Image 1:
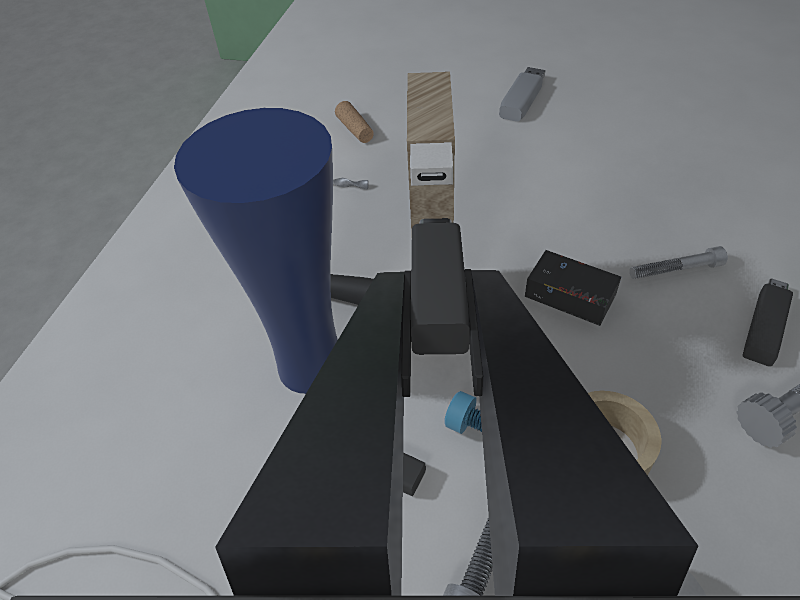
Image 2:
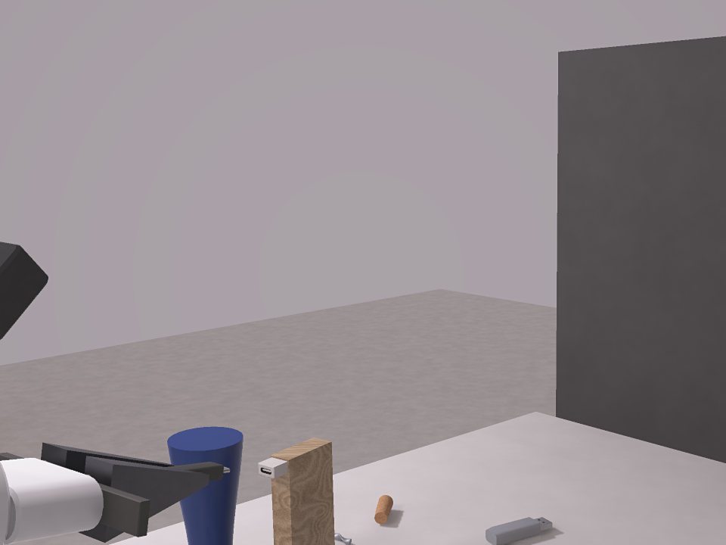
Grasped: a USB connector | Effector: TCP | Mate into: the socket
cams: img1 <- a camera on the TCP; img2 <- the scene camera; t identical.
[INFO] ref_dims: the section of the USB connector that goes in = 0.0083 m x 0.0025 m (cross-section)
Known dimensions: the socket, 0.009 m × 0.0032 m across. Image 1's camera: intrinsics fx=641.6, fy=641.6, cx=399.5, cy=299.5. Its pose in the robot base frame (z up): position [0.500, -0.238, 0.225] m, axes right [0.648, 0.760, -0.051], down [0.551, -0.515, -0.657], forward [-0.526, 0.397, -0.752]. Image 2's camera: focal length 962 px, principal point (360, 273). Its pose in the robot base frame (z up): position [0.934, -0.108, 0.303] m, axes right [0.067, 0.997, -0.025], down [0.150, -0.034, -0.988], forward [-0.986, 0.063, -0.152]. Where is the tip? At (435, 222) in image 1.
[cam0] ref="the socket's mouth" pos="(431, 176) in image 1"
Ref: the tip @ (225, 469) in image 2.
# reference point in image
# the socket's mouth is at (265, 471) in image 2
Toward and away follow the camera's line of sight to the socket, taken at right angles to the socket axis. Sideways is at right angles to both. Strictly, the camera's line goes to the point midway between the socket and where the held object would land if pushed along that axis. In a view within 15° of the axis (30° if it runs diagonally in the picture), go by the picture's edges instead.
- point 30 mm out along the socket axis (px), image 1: (433, 244)
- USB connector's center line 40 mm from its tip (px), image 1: (439, 319)
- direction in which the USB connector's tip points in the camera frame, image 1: [0.02, -0.61, 0.79]
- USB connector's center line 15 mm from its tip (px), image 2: (205, 471)
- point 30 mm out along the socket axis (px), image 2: (230, 486)
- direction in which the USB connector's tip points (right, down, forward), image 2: [0.60, 0.07, 0.80]
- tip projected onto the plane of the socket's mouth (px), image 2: (265, 452)
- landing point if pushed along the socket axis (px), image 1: (432, 144)
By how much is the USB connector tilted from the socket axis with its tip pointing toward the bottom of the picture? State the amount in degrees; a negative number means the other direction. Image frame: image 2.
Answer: +10.3
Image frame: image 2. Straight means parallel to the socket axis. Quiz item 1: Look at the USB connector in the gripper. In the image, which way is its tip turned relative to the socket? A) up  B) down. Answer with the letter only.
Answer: B
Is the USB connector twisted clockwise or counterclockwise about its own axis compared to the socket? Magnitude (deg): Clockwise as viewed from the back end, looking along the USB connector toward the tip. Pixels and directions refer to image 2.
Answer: clockwise, 0.3°
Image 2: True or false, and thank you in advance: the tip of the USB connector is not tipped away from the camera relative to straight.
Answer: False
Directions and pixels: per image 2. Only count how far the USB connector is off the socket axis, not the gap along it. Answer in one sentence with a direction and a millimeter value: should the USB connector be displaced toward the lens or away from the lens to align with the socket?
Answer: It should be displaced 5.7 mm away from the lens.
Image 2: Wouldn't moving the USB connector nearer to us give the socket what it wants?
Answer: No
